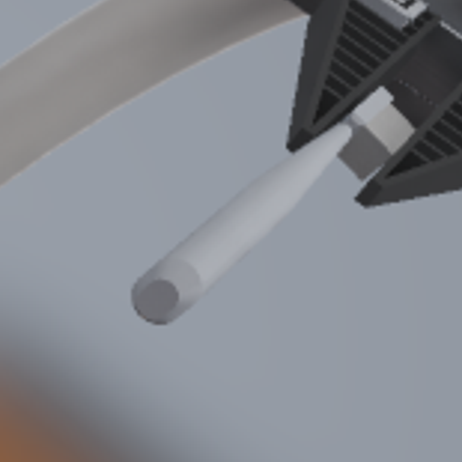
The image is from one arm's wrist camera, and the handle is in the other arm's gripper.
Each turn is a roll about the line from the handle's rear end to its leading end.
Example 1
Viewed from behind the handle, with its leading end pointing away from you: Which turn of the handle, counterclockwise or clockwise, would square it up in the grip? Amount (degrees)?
Clockwise, 11°
